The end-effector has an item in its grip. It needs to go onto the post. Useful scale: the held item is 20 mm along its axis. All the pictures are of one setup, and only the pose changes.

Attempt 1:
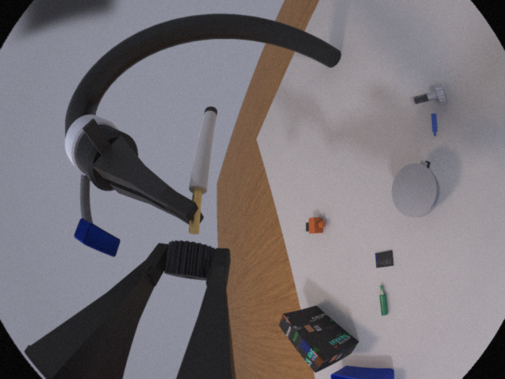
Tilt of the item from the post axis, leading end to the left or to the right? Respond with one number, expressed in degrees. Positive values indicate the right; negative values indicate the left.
3.5
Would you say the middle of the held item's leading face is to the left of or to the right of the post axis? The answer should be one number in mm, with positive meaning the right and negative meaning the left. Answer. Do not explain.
-0.2
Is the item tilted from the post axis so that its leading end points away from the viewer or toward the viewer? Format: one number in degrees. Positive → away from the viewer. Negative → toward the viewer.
1.4
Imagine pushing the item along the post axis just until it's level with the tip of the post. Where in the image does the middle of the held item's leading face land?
(193, 233)

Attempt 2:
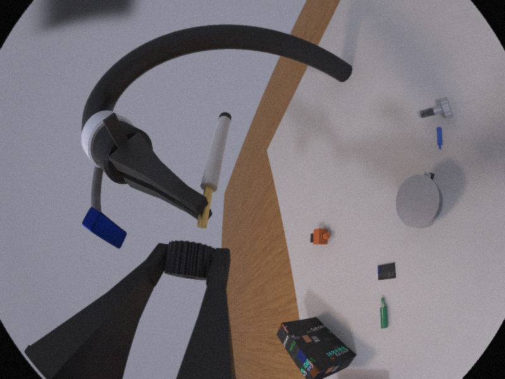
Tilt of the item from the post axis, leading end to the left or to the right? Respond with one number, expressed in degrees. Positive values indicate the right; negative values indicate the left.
-1.9
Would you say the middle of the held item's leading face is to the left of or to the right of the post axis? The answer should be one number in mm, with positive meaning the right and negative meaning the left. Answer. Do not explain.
-3.9
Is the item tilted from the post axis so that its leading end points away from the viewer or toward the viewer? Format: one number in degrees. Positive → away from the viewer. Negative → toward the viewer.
-0.8
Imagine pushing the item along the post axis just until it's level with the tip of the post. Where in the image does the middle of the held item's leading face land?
(196, 225)
